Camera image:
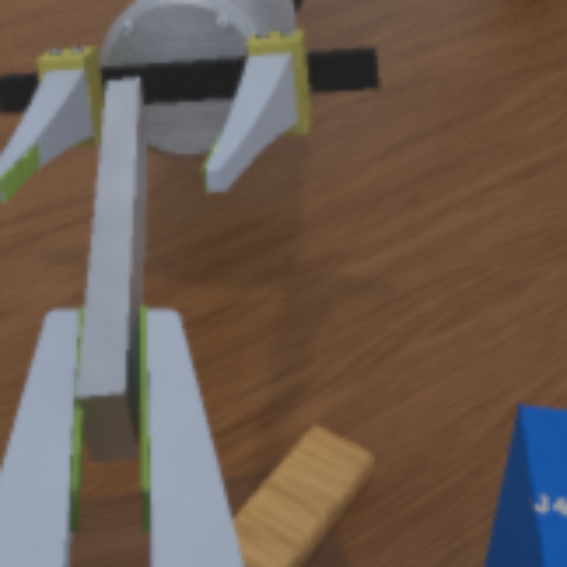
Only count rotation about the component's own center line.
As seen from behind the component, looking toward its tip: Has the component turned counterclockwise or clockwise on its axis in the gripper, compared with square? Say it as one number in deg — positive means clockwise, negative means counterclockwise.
-9
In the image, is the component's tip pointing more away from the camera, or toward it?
Away
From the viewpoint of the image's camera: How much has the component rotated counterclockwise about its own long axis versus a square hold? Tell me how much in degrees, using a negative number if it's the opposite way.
9
